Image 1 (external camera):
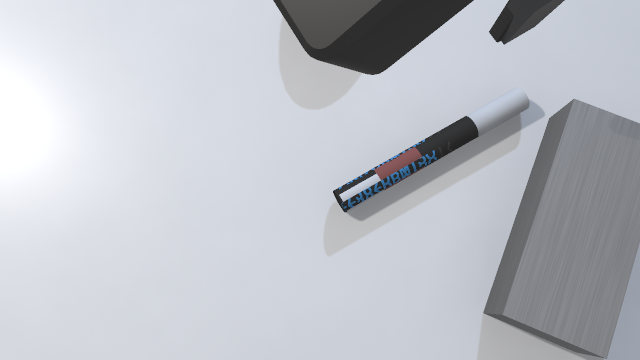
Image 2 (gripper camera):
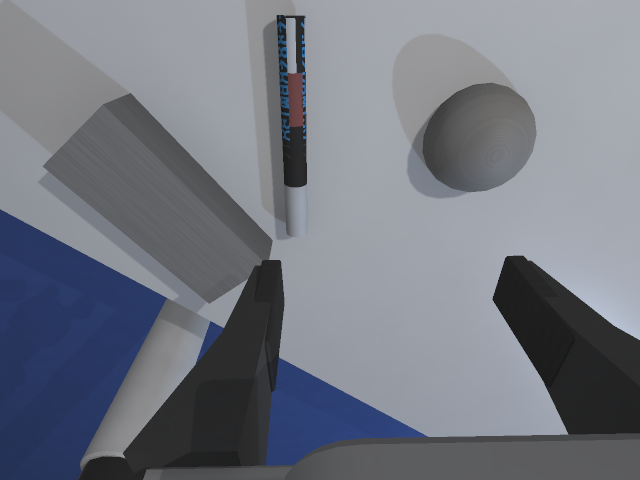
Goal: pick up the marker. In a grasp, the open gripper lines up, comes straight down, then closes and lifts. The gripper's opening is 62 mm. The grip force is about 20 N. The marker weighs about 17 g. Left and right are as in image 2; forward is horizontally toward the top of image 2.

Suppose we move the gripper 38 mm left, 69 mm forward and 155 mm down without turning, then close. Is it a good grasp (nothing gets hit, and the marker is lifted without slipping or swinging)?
Yes

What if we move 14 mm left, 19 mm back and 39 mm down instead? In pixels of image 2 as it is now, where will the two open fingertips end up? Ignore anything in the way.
(257, 259) and (409, 256)

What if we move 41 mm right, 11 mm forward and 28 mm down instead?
(408, 204) and (591, 201)
